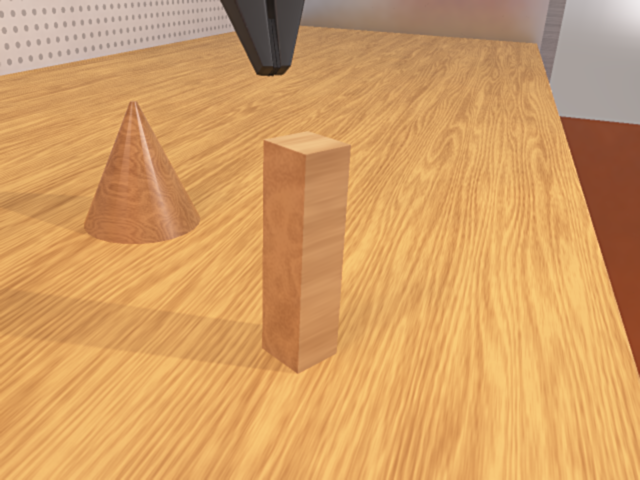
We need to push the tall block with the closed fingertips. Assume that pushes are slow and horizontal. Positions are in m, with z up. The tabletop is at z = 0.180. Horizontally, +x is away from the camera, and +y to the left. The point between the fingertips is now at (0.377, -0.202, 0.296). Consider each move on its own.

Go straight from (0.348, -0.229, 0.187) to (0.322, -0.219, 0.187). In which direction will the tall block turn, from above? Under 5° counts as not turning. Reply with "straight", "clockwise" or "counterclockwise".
counterclockwise

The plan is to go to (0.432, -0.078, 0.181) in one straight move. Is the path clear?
No.

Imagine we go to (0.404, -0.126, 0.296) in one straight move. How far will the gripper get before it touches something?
All the way
